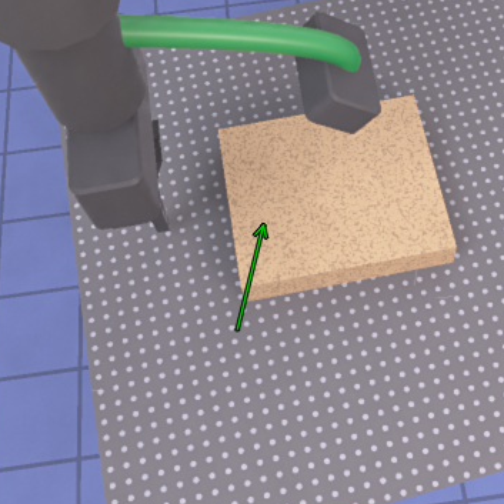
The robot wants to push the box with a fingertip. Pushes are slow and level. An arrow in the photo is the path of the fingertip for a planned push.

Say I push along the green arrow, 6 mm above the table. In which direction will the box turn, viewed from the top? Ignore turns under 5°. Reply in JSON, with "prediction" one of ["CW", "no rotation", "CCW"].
{"prediction": "CW"}
